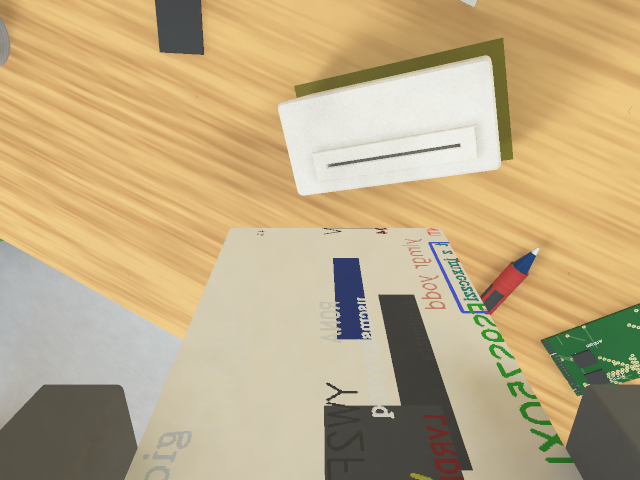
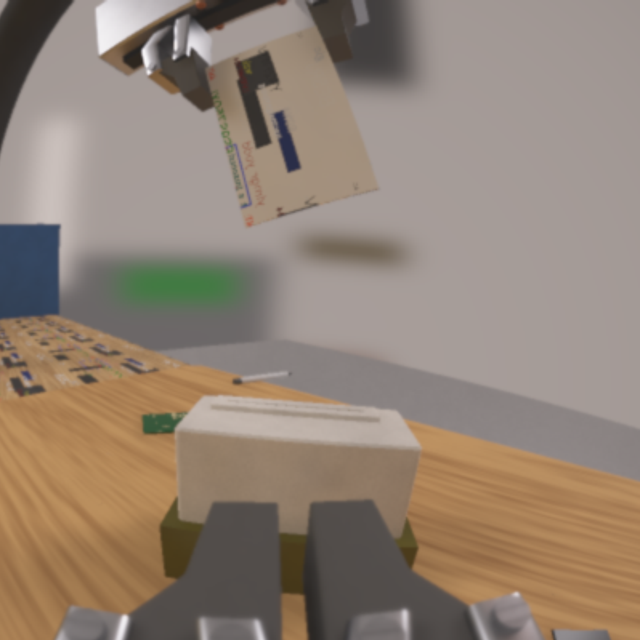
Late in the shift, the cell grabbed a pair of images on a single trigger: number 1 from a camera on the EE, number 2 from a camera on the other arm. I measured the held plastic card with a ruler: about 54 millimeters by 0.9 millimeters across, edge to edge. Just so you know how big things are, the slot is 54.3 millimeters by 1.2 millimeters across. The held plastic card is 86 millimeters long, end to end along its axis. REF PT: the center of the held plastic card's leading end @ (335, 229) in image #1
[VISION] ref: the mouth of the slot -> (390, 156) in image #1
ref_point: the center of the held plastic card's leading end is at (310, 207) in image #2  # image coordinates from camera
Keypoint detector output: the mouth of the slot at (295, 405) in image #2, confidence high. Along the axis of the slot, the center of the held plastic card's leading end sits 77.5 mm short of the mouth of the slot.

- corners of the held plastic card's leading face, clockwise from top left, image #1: (235, 227), (435, 227), (434, 230), (236, 230)
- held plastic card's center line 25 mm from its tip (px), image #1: (339, 279)
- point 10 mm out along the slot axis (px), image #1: (385, 161)
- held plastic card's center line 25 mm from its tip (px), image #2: (293, 151)
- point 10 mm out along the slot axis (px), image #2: (297, 381)
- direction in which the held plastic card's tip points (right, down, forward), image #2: [0.23, 0.97, 0.11]
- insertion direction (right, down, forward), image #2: [-0.05, 0.96, 0.26]
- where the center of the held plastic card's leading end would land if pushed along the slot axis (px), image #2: (297, 404)
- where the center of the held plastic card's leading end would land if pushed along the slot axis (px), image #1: (390, 161)

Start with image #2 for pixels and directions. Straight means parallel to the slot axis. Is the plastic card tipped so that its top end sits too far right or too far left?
left

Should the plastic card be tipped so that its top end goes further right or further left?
right

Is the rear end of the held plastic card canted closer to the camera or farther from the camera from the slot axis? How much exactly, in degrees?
7 degrees farther

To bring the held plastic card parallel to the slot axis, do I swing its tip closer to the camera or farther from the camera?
farther

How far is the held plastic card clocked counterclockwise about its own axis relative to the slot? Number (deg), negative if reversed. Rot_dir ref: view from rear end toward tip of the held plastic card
-13

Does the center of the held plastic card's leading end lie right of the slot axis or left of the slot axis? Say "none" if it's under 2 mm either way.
none

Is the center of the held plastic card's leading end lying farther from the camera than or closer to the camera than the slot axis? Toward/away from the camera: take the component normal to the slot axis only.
farther

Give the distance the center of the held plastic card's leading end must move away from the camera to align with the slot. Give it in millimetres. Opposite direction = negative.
-2
